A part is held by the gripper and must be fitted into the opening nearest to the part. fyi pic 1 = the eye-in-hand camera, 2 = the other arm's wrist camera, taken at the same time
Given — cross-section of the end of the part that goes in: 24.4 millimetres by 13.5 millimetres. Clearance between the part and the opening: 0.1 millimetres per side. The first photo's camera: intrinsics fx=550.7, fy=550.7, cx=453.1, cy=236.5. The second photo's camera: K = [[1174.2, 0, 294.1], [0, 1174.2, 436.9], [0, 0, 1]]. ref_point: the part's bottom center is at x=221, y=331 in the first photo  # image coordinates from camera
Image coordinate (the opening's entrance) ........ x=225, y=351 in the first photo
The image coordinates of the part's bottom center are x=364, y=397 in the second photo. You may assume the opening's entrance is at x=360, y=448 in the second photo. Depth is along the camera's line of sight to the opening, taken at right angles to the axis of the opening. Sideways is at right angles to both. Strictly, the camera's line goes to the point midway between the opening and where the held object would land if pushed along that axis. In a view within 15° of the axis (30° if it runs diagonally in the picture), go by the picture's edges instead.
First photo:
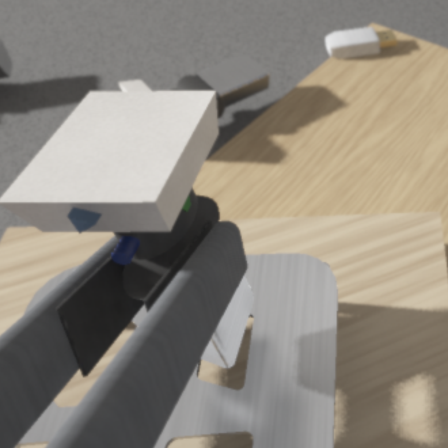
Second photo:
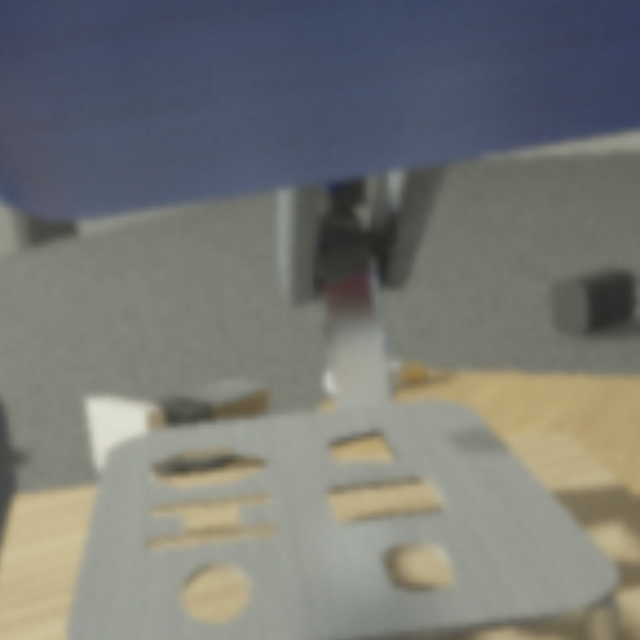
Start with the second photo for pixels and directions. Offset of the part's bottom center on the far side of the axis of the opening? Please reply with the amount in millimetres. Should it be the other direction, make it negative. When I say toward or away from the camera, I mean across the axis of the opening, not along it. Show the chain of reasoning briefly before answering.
The second photo: bottom at x=364, y=397, opening at x=360, y=448
The first photo: bottom at x=221, y=331, opening at x=225, y=351
Let g be the gap along the axis, d the offset away from the second photo's camera, and s the offset to the right in the second photo
s ≈ 1.9 mm
In the second photo it looks 11.3 mm out along the axis: 0.95 g + 0.3 d = 11.3
In the first photo it looks 1.6 mm across the axis (right is positive): 0.61 d + 0.79 s = 1.6
Solving: g = 11.8 mm, d = 0.2 mm
=> 0.2
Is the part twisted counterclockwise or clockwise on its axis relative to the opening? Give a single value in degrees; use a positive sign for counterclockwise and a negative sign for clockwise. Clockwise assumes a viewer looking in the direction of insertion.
-6
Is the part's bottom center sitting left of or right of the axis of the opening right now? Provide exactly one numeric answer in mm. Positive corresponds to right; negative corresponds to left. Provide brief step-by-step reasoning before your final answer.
Bottom at x=364, y=397, opening at x=360, y=448
Gap along the axis ≈ 11.8 mm
Pushed straight in, it lands at x=368, y=447
Its miss has a component of 8.2 px right
Scale that way ≈ 4.34 px/mm
Offset = 8.2 / 4.34 = 1.9 mm
=> 1.9
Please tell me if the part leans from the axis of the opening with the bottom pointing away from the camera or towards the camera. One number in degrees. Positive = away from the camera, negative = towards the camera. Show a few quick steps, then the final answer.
If it were straight, the part would be seen about 75° from end-on
It's seen about 79° from end-on
Its top leans 79 - 75 = 4° away from the camera, so its bottom points towards the camera
=> -4
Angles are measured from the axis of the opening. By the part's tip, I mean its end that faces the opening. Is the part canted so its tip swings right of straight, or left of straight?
Right
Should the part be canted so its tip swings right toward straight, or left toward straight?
Left
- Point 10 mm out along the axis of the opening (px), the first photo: x=215, y=334
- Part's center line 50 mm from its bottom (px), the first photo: x=148, y=195
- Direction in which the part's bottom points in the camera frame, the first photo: [0.00, 0.69, 0.72]
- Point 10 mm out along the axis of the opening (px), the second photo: x=356, y=406
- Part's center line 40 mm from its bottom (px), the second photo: x=338, y=222
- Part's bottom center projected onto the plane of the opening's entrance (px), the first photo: x=231, y=351
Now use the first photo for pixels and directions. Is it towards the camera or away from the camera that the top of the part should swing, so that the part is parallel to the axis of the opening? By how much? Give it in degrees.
Towards, 6 degrees
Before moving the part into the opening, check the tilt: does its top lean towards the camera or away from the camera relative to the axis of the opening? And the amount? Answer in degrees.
Away, 6 degrees
